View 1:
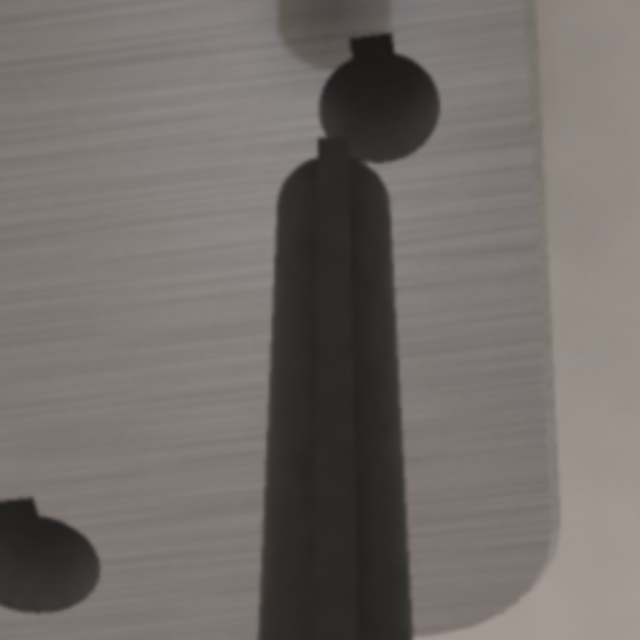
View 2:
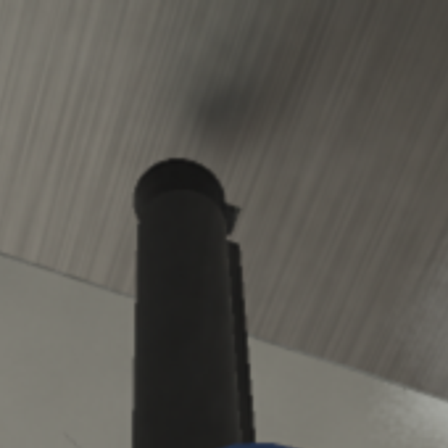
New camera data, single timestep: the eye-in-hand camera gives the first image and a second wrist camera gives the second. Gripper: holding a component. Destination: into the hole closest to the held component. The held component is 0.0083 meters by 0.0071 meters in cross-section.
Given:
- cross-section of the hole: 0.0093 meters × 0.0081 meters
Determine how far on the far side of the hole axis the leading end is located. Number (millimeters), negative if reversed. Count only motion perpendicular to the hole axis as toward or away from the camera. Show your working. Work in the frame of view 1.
View 1: leading end at [333, 208], hole at [379, 108]
View 2: leading end at [181, 231], hole at [179, 203]
Let g be the gap along the axis, d the offset away from view 1's camera, and s the offset to the right in view 1
s ≈ -3.3 mm
In view 1 it looks 5.7 mm out along the axis: 0.5 g + 0.87 d + 0.02 s = 5.7
In view 2 it looks 0.6 mm across the axis (right is positive): -0.98 d - 0.19 s = 0.6
Solving: g = 11.5 mm, d = 0.0 mm
Answer: 0.0
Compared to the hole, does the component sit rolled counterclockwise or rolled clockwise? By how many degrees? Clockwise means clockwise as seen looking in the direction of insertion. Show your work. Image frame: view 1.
Across its leading end, its midline runs from [277, 208] to [390, 208]
Matched to the hole, that would run from [277, 215] to [389, 202]
So it's rolled about 7° clockwise
Answer: Clockwise, 7°
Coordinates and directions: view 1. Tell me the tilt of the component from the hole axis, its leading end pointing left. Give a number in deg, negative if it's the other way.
-1
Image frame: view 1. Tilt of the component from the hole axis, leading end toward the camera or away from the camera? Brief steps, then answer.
Leading end at [333, 208]
30 mm back along its center line: [334, 488]
If it were straight, that would be at [345, 534]
The difference has a component of 44.2 px toward the camera
At about 14.73 px/mm, that's 44.2 / 14.73 = 3.0 mm
Its rear end leans asin(3.0 / 30) = 6° that way, so its leading end points away from the camera
Answer: Away
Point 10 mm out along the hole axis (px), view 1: [385, 192]
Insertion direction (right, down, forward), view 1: [-0.03, -0.75, 0.66]
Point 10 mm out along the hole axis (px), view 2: [168, 257]
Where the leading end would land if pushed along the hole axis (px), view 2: [193, 169]
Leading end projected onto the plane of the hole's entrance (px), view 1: [330, 111]
